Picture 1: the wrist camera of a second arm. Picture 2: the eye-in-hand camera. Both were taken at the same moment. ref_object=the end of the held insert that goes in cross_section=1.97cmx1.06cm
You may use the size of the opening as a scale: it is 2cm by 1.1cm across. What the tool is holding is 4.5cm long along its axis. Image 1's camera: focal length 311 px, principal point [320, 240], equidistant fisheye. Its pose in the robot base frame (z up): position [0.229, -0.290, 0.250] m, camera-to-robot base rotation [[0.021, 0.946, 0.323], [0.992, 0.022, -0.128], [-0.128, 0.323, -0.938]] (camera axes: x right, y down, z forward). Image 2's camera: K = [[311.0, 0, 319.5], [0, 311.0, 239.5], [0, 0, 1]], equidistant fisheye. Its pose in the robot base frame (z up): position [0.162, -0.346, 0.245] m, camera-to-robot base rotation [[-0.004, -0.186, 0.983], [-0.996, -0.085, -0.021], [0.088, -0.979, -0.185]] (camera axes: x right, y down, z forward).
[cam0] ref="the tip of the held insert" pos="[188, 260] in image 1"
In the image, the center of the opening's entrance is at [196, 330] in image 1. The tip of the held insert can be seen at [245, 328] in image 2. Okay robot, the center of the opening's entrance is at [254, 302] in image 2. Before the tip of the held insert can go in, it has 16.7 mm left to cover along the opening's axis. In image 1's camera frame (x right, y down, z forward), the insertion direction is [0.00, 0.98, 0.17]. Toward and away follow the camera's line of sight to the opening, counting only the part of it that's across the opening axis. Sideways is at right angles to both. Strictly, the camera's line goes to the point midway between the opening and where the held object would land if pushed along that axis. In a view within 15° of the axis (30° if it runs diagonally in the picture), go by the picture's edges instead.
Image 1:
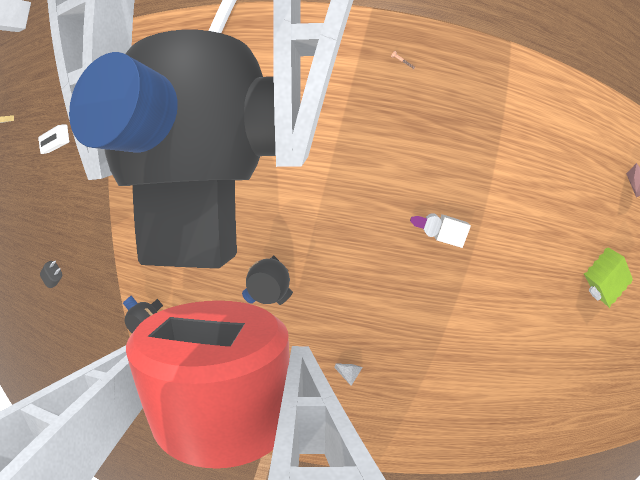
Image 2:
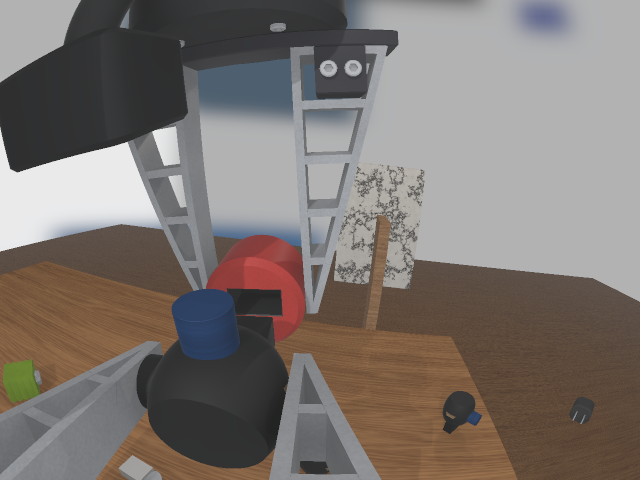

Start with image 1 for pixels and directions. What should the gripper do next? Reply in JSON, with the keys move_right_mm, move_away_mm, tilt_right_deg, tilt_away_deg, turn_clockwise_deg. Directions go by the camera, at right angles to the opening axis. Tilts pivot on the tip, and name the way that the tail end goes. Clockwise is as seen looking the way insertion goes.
{"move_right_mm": 0.0, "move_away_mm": 0.0, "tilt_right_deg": 0, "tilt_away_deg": 0, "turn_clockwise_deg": 0}
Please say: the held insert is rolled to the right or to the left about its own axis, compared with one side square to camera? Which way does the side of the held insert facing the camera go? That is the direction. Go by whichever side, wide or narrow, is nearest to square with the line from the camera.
Left
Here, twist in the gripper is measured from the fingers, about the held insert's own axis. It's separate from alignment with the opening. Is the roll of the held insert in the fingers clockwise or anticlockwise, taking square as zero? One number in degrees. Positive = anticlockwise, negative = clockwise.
0
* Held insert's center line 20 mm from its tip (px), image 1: [183, 167]
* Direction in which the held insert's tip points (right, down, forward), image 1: [0.00, 0.98, 0.18]
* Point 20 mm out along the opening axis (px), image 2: [243, 334]
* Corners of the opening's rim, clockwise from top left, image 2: [227, 289], [280, 290], [281, 315], [231, 313]
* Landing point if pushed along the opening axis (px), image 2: [254, 302]
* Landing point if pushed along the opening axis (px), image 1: [196, 330]
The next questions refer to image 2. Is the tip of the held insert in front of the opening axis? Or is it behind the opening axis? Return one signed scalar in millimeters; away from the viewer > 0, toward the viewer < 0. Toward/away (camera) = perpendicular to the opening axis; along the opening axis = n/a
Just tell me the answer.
0
